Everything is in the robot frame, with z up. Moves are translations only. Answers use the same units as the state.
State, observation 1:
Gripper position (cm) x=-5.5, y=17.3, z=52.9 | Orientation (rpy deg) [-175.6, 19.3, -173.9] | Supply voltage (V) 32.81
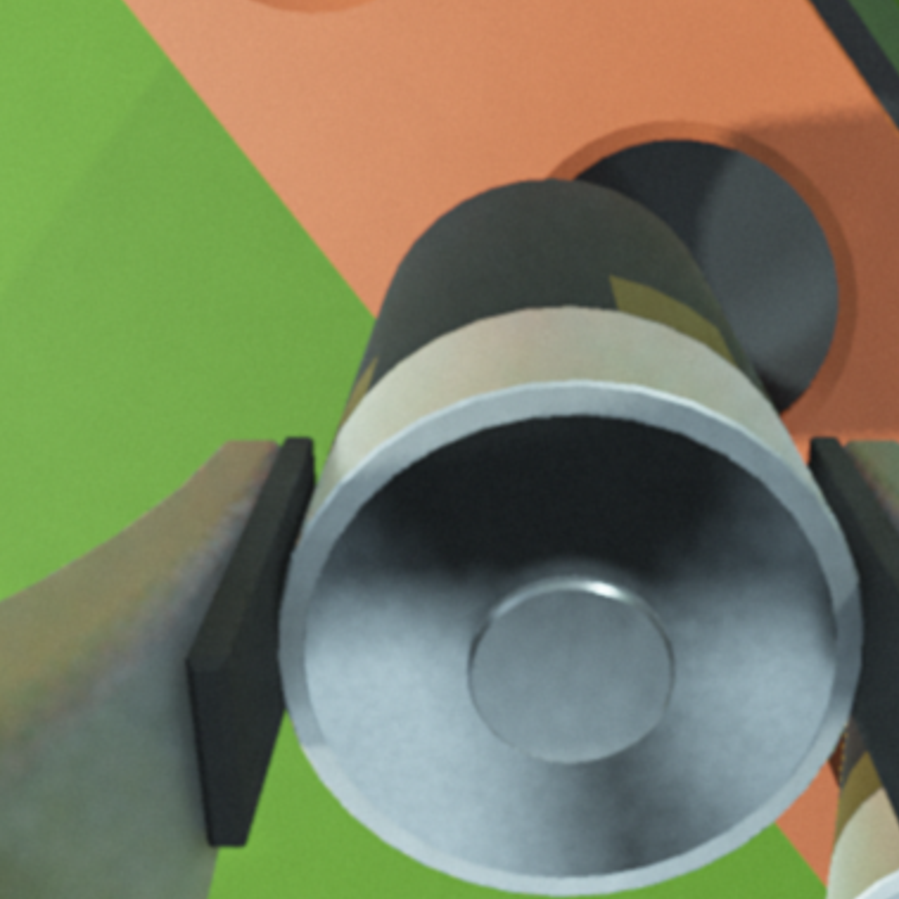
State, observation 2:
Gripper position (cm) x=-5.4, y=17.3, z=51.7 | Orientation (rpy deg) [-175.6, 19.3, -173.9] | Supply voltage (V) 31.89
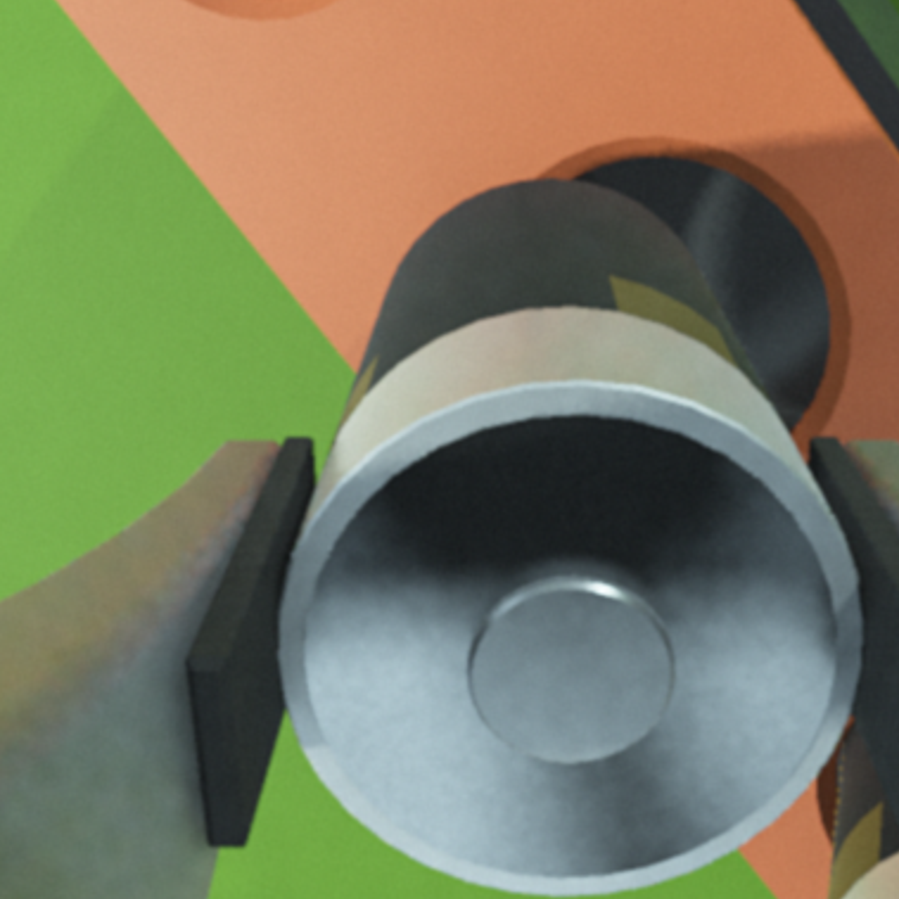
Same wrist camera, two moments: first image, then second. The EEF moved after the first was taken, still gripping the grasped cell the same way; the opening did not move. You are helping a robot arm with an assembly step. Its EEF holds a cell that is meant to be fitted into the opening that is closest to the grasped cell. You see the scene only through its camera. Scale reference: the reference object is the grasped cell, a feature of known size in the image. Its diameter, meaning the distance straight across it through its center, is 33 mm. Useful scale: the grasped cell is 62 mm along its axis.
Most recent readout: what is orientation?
[-175.6, 19.3, -173.9]

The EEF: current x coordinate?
-5.4 cm
